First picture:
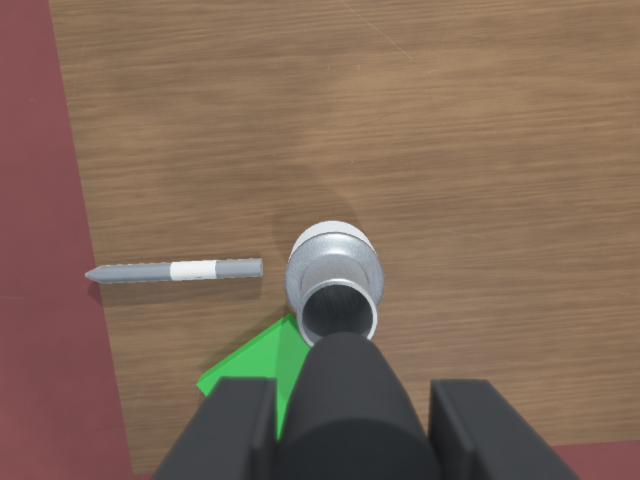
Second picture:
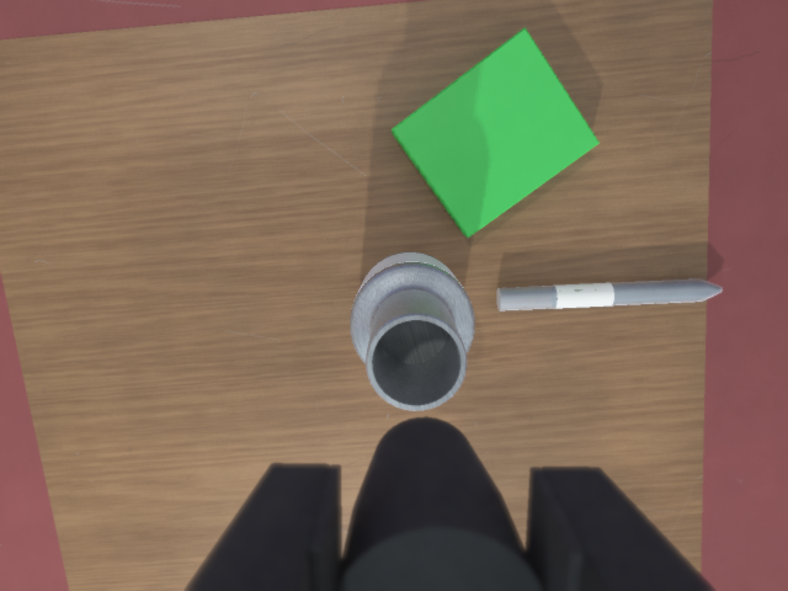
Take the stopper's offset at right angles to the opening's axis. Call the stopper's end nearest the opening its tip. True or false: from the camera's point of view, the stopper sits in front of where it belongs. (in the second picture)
False
